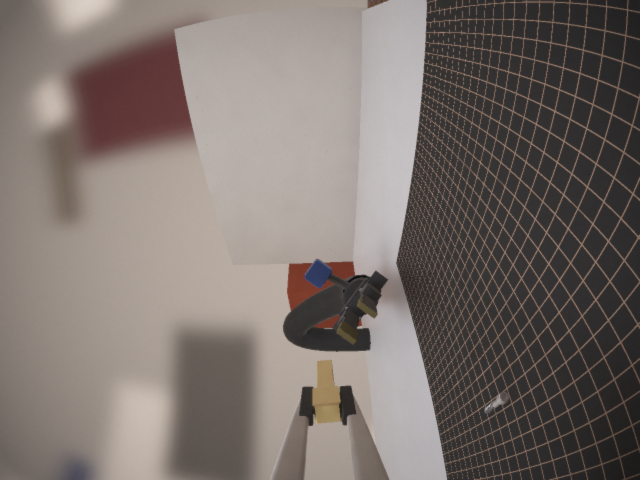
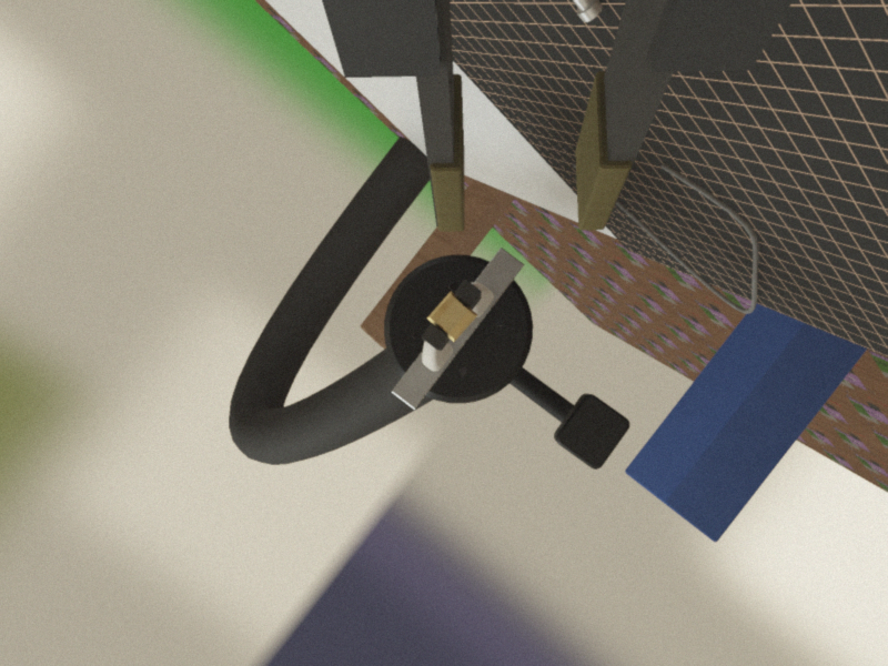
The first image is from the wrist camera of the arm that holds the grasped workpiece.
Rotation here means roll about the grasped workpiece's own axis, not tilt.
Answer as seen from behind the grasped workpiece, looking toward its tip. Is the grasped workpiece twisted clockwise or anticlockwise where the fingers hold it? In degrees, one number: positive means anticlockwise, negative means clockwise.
4.2
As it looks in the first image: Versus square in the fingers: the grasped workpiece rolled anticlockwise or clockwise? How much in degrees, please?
Anticlockwise, 4.2 deg
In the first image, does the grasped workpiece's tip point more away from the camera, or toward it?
Away
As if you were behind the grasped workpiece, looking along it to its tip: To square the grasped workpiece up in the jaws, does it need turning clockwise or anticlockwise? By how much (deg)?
Clockwise, 4.2 deg
